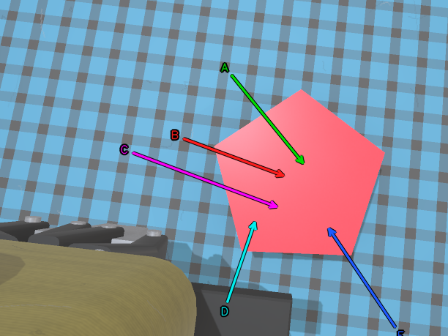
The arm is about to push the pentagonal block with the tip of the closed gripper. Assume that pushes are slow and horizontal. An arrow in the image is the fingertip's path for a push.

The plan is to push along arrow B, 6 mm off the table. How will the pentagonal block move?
It slides along with almost no turn.
